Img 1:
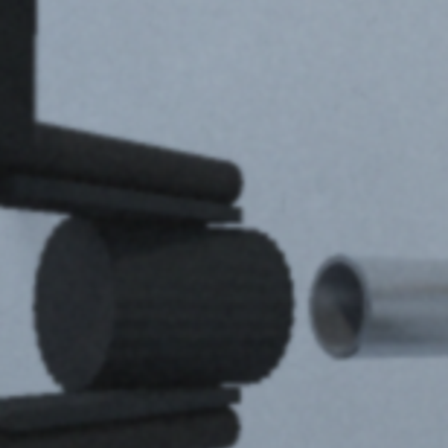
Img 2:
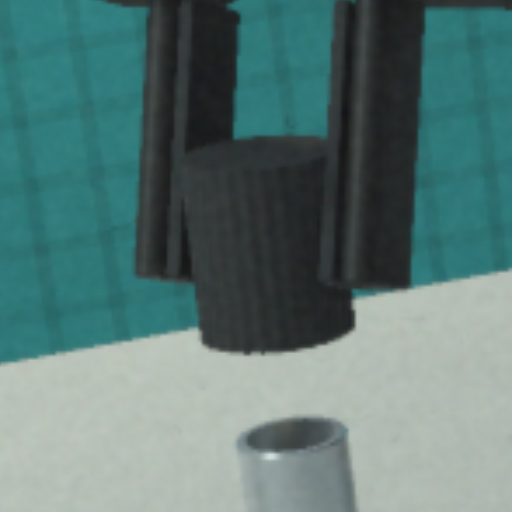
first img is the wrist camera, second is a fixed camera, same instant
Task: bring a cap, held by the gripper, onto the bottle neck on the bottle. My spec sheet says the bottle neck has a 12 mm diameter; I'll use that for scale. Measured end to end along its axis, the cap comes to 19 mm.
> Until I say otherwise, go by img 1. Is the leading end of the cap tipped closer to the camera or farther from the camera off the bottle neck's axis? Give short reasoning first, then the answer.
Leading end at (248, 306)
10 mm back along its center line: (161, 305)
If it were straight, that would be at (158, 305)
The difference has a component of 3.1 px closer to the camera
At about 4.74 px/mm, that's 3.1 / 4.74 = 0.7 mm
Its back end leans asin(0.7 / 10) = 4° that way, so its leading end points farther from the camera
=> Farther

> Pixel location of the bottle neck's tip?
(337, 306)

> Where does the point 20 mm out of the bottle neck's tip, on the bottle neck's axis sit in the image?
(171, 304)

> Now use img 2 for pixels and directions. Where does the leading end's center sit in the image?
(278, 333)

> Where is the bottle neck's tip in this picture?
(291, 435)

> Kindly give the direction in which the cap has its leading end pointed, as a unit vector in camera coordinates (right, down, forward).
[0.07, 0.94, 0.34]

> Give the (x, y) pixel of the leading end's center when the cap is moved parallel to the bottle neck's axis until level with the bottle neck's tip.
(292, 435)

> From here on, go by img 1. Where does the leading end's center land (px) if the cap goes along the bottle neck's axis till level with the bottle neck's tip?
(337, 307)

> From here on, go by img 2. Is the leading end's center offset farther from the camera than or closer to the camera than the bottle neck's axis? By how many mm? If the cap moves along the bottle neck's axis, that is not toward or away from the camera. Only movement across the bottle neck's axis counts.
0.0 mm
